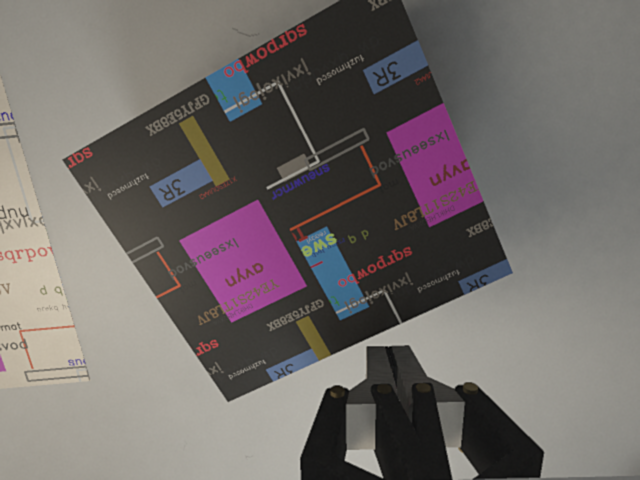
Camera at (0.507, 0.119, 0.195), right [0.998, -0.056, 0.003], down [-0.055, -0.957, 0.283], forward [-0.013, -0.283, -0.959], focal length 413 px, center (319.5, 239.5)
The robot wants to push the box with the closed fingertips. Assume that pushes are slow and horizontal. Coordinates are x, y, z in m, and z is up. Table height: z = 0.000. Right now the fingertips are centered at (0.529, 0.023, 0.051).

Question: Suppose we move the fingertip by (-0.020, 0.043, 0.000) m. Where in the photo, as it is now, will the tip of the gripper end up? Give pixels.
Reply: (332, 267)

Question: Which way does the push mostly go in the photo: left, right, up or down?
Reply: up

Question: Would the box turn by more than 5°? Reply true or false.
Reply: false

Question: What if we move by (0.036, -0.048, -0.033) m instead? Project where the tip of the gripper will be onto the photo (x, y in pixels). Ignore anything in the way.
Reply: (447, 406)

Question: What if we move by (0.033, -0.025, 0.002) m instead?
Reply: (469, 418)
